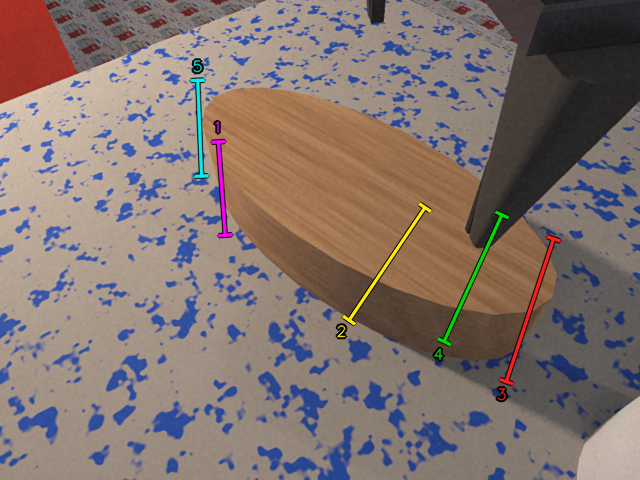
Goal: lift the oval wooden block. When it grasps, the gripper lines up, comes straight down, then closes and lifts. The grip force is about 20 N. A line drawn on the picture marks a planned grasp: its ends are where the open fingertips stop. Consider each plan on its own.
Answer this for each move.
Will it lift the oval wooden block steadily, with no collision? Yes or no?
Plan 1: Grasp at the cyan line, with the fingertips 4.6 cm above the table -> No
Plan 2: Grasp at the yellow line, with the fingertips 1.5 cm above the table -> No
